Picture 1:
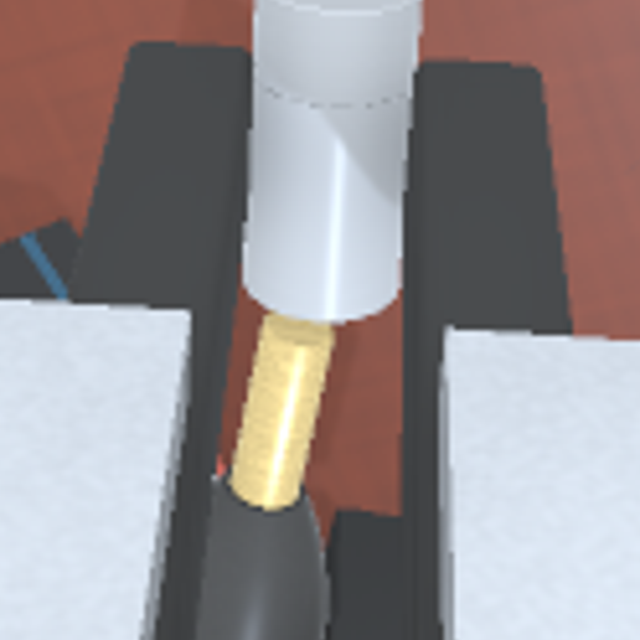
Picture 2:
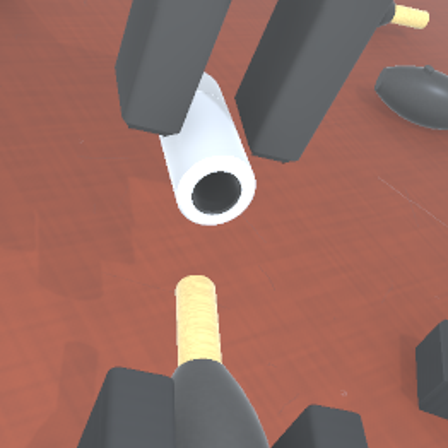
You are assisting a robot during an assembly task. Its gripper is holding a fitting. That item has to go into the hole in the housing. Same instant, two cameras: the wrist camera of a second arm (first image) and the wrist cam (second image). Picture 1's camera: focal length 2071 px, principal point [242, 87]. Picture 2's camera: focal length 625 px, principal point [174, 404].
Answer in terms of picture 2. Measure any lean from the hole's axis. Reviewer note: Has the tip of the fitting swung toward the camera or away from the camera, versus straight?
The tip has swung 2° away from the camera.
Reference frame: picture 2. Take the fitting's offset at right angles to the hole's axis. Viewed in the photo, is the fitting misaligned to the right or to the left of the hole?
Left
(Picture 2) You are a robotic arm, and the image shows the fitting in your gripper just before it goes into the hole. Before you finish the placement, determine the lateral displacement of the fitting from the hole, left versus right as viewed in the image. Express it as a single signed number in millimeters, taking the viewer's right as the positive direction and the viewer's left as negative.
-7 mm
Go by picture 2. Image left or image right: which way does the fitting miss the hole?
Image left
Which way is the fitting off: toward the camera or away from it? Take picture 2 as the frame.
Away from the camera, 7 mm.
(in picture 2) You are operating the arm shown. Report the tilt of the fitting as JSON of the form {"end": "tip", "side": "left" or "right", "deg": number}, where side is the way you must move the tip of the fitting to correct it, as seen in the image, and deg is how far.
{"end": "tip", "side": "left", "deg": 8}
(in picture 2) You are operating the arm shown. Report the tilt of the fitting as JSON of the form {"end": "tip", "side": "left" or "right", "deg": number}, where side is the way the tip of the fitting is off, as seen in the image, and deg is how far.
{"end": "tip", "side": "right", "deg": 8}
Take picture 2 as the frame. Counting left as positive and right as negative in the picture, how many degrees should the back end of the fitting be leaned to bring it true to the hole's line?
-8°
